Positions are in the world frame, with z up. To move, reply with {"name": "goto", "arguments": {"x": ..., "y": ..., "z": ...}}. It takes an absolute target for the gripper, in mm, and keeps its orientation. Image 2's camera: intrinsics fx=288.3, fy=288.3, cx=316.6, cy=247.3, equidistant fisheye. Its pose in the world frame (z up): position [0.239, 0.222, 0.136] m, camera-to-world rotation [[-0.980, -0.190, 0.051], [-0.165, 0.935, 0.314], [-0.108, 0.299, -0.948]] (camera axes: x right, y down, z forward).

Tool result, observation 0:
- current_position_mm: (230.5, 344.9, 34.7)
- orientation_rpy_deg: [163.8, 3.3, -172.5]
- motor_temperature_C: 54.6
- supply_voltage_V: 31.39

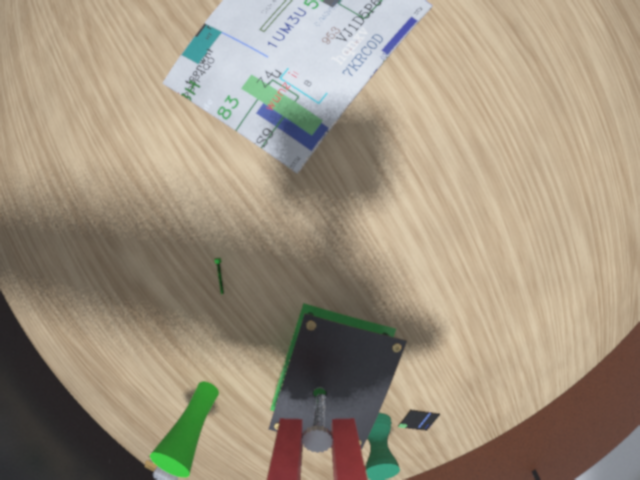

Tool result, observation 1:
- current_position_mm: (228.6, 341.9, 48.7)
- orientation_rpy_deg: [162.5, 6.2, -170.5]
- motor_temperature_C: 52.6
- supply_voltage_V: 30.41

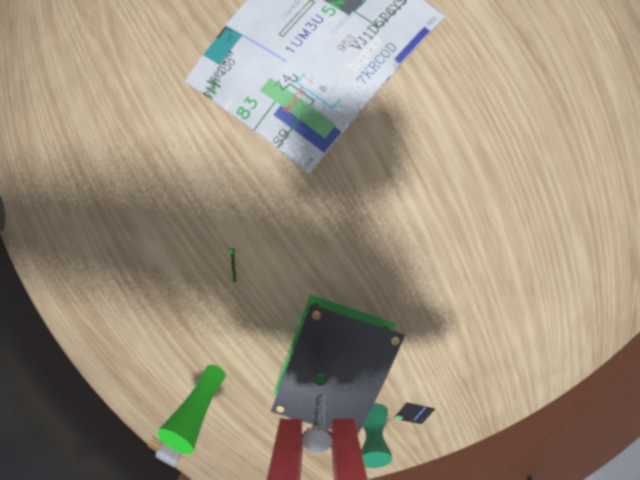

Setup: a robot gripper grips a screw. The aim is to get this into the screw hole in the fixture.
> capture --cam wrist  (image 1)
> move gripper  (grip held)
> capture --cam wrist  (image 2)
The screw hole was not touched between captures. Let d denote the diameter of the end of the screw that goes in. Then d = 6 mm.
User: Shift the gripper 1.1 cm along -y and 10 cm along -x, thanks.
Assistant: {"name": "goto", "arguments": {"x": 128.6, "y": 330.9, "z": 48.7}}
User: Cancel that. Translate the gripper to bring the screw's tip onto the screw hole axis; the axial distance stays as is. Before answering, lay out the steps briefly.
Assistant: Now at (228.6, 341.9, 48.7)
Move by (0.4, -2.8, -0.9)
x: 228.6 + 0.4 = 229.0
y: 341.9 - 2.8 = 339.1
z: 48.7 - 0.9 = 47.8
Answer: {"name": "goto", "arguments": {"x": 229.0, "y": 339.1, "z": 47.8}}
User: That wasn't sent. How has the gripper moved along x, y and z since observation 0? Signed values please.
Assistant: (-1.9, -3.0, 14.0)
